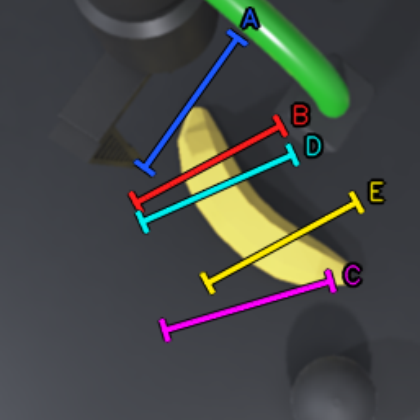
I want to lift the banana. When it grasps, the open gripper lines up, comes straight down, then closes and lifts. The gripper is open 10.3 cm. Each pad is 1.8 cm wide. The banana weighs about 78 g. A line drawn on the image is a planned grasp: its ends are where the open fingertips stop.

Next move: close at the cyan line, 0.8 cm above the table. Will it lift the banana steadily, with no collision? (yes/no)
yes
